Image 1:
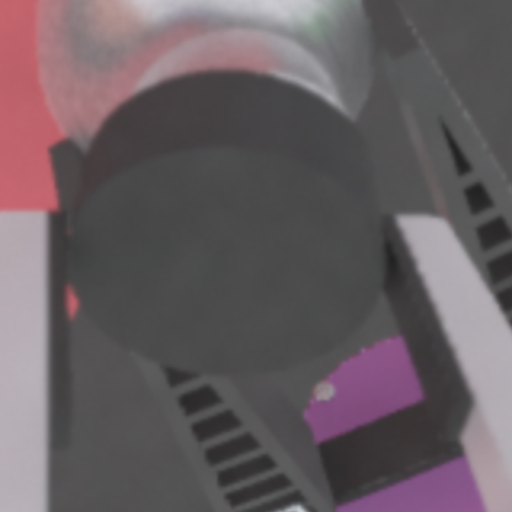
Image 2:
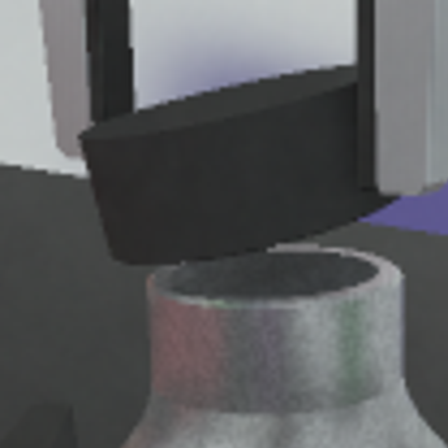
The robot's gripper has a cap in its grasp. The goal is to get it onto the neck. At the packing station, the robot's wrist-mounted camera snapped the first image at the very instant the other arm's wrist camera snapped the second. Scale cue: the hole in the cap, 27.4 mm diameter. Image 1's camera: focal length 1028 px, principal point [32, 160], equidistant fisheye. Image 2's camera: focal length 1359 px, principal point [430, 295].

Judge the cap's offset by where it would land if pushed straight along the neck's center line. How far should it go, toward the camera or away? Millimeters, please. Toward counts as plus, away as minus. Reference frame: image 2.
+3 mm

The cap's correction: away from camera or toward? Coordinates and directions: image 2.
Toward the camera.

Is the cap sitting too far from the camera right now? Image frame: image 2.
Yes

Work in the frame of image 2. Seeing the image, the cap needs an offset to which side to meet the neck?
The right

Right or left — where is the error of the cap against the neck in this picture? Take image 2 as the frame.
Left

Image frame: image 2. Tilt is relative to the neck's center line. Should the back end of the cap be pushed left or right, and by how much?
Right, 12°

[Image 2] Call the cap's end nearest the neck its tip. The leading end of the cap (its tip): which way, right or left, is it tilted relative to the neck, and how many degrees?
Right, 12°
